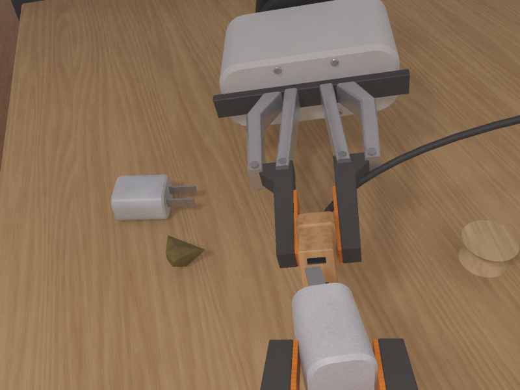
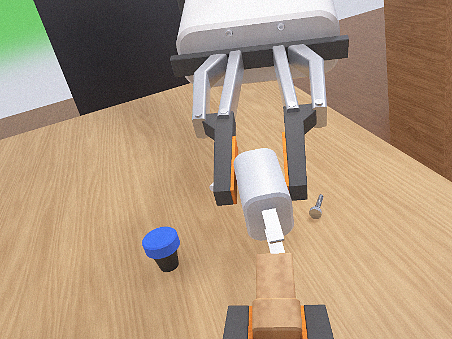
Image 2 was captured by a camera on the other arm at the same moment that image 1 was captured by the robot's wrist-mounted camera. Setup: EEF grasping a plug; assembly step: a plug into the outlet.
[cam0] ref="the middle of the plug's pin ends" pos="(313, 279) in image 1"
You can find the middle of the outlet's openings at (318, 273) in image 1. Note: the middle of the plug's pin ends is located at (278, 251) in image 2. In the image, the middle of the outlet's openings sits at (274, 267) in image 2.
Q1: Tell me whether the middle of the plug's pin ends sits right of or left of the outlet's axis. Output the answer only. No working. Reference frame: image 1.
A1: Left
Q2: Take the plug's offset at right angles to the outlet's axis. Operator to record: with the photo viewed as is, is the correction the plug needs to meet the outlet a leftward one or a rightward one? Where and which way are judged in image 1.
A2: Rightward
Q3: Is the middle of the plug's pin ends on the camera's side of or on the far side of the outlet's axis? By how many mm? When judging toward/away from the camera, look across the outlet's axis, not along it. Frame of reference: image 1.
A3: Camera's side, 1.4 mm
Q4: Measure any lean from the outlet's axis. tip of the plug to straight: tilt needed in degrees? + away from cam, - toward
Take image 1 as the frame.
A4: +5°
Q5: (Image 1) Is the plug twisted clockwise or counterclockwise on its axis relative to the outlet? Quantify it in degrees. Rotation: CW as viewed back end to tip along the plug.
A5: Clockwise, 3 degrees
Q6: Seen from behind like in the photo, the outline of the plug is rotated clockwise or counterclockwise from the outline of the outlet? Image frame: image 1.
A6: clockwise
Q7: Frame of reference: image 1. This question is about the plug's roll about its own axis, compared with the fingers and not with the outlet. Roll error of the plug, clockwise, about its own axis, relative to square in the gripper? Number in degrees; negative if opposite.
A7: 1
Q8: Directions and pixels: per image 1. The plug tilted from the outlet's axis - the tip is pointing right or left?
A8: Left
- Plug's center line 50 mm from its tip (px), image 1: (340, 380)
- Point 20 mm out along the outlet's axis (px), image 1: (318, 303)
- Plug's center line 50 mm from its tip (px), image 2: (257, 175)
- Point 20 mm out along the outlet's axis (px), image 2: (273, 227)
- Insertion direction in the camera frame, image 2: [-0.04, 0.74, -0.68]
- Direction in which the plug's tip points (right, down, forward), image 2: [0.12, 0.64, -0.76]
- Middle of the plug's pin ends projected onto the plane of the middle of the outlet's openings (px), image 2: (279, 265)
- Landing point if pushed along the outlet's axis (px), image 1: (313, 270)
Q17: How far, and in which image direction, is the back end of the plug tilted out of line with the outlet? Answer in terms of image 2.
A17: 10° to the left
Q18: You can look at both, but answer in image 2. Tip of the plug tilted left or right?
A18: Right
